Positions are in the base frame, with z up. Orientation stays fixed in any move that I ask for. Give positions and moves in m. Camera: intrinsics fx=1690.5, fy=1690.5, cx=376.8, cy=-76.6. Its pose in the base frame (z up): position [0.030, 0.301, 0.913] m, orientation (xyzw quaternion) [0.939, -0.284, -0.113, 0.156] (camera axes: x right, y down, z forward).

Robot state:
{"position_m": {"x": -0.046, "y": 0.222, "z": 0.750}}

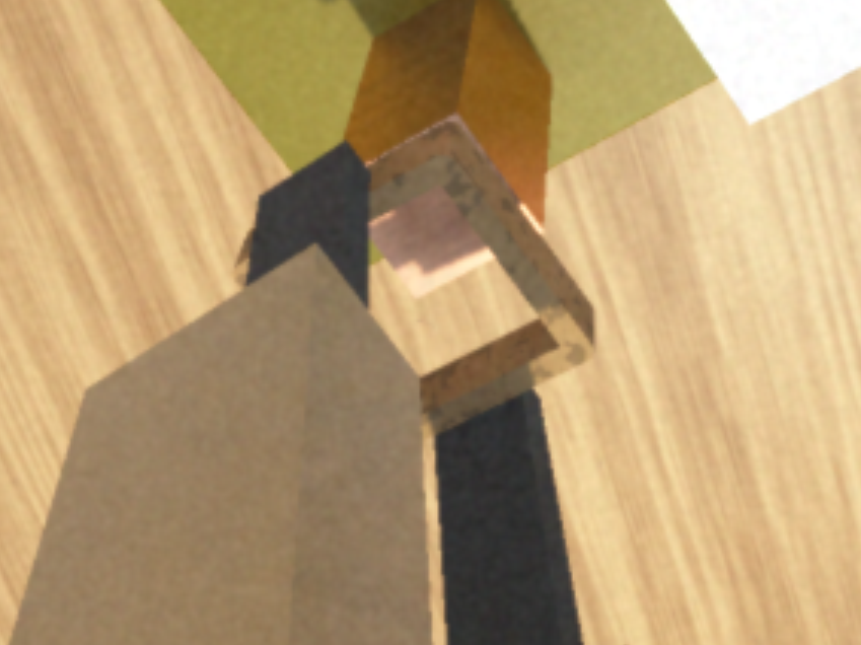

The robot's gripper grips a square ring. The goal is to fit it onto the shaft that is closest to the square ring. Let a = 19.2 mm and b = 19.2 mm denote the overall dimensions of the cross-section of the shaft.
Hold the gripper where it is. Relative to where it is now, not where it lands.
{"x": 0.000, "y": 0.000, "z": 0.000}

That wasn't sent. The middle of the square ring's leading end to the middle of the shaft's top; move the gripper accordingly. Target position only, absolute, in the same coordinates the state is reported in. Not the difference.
{"x": -0.046, "y": 0.221, "z": 0.733}
